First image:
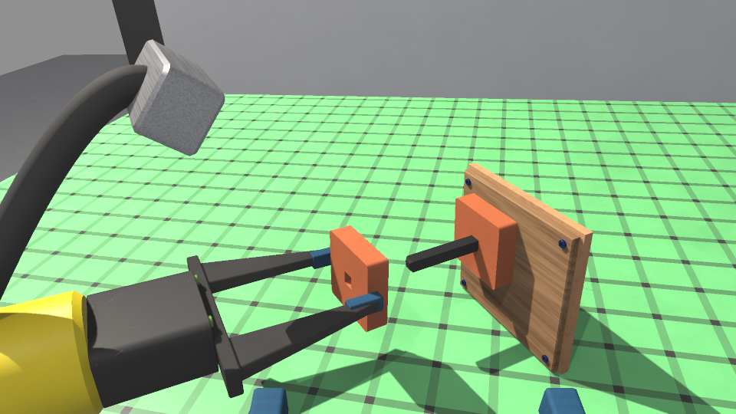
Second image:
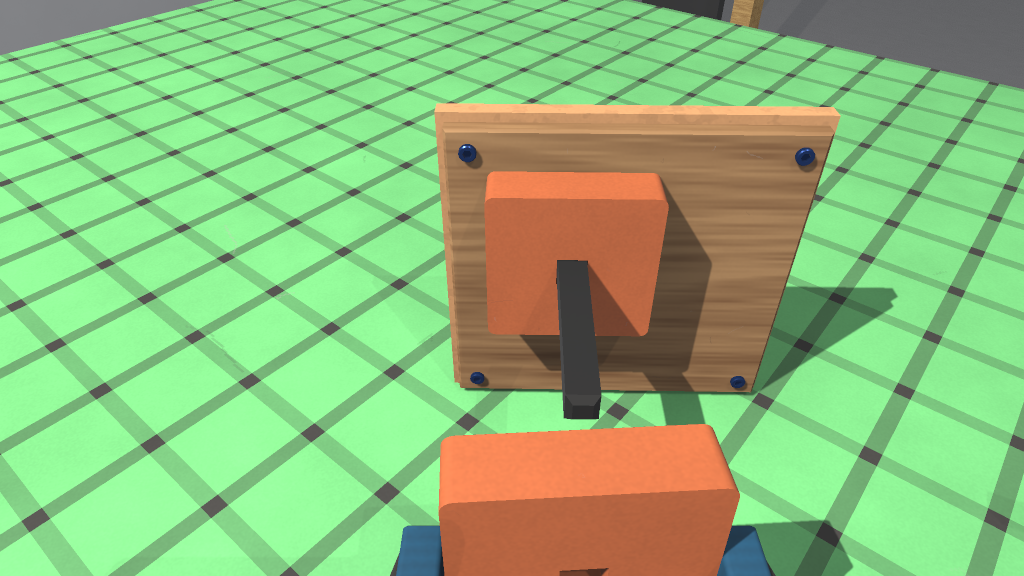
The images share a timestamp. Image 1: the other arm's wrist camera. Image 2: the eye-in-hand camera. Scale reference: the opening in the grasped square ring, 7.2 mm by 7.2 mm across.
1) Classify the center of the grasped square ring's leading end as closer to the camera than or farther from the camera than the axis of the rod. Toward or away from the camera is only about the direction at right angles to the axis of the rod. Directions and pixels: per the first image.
Farther
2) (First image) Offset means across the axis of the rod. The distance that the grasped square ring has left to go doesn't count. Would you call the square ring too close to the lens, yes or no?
No
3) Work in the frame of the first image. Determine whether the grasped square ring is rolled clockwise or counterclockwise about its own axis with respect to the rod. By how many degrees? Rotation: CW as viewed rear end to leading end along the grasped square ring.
0 deg
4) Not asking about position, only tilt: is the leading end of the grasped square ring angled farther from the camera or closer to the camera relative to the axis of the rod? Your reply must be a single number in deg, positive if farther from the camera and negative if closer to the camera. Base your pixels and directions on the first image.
6
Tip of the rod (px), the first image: [407, 265]
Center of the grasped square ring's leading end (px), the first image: [368, 273]
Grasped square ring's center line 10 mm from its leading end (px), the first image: [351, 279]
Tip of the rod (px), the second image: [582, 412]
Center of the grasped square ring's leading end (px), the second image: [572, 515]
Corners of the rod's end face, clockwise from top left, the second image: [572, 405], [594, 405], [592, 419], [571, 419]
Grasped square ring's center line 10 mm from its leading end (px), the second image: [581, 571]
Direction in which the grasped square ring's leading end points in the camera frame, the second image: [-0.06, -0.57, 0.82]
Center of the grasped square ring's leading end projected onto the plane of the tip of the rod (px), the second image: [566, 411]
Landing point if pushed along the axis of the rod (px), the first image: [404, 261]
